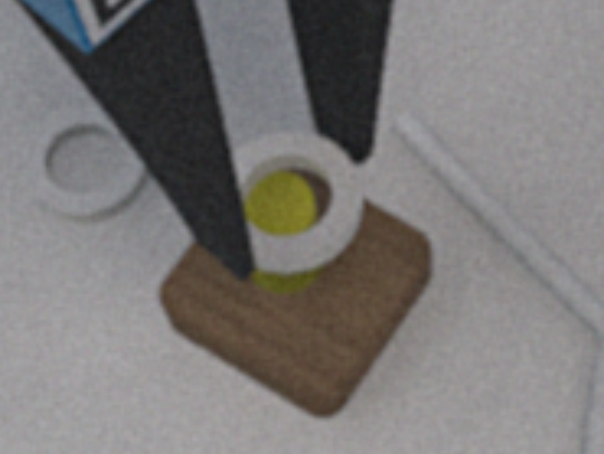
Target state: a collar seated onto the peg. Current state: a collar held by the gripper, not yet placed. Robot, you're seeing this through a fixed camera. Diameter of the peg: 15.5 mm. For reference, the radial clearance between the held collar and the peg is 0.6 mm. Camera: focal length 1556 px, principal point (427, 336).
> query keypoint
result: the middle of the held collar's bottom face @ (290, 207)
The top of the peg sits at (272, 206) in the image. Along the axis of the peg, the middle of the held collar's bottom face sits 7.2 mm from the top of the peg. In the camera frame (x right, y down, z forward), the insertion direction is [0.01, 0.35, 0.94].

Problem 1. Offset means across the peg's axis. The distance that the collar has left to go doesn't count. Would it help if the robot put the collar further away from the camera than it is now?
Yes
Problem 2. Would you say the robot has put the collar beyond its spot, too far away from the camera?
No
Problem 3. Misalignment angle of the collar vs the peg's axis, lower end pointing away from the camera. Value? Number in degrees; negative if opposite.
-3
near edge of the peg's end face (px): (281, 243)
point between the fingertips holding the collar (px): (286, 200)
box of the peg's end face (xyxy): [231, 169, 314, 244]
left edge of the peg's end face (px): (232, 215)
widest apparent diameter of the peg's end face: 83 px
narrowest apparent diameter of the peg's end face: 74 px
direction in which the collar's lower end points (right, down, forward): [0.06, 0.39, 0.92]
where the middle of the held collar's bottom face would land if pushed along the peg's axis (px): (293, 224)
